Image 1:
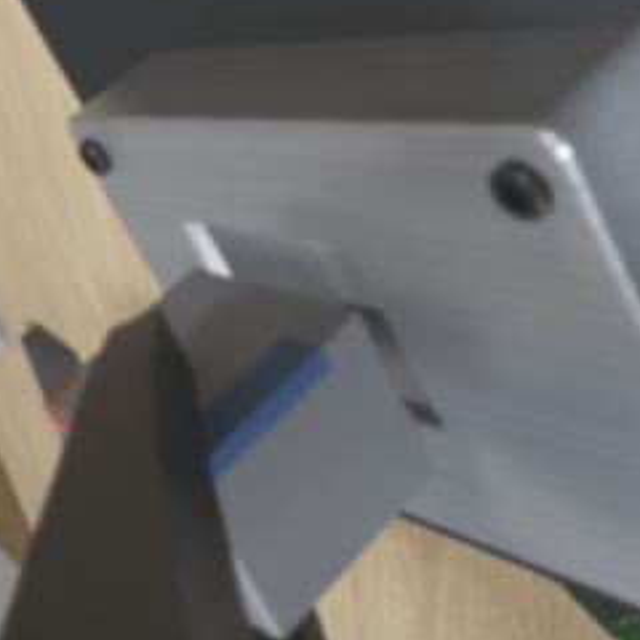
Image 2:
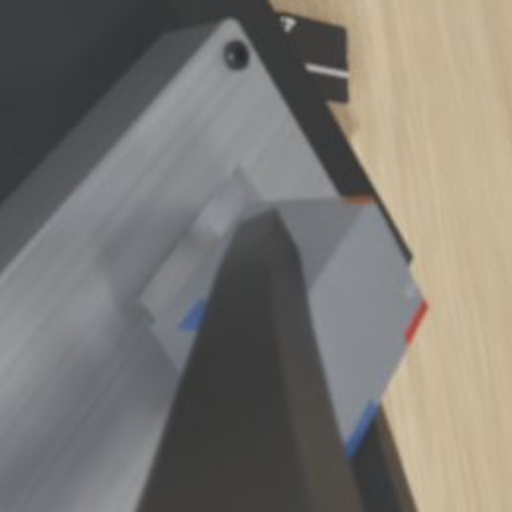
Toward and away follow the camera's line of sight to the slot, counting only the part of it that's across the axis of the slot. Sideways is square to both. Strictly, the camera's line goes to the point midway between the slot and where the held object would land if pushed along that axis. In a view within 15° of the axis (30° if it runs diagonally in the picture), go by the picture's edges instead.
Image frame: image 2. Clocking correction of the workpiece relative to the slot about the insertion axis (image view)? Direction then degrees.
CCW 3 deg
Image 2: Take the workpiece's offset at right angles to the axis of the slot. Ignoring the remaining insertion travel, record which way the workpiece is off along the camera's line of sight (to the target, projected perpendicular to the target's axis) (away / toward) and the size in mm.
Toward, 5 mm
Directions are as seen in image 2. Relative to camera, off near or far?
Near
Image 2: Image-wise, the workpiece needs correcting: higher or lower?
Higher
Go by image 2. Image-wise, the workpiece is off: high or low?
Low
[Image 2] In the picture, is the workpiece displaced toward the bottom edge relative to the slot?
Yes
